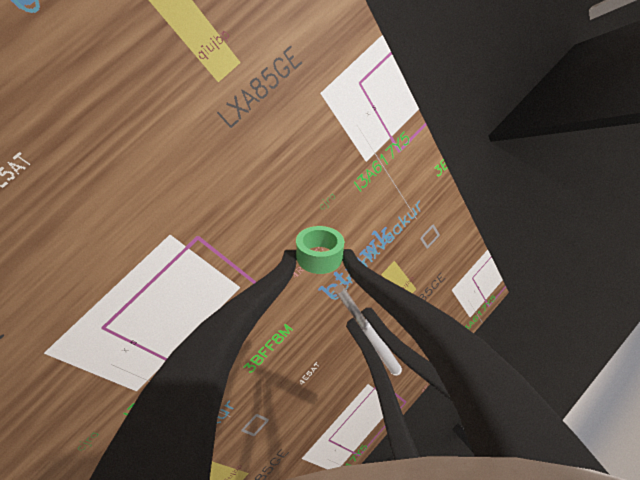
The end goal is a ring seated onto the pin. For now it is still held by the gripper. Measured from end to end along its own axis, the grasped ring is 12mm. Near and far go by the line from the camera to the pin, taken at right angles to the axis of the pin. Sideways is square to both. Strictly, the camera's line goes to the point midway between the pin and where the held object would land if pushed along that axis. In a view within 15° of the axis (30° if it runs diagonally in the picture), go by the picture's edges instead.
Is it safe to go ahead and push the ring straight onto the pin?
No. Tilt the ring's back end 26° left and 13° away from the camera, pivoting on its leading end. Then push it straight on.
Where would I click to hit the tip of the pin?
(338, 288)
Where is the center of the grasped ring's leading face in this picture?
(319, 257)
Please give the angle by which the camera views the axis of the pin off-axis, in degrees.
44°
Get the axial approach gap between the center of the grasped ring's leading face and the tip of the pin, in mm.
25.3 mm
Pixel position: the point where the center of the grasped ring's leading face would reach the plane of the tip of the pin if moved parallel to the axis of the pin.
(339, 285)
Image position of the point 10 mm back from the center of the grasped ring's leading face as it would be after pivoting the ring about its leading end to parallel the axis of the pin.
(310, 244)
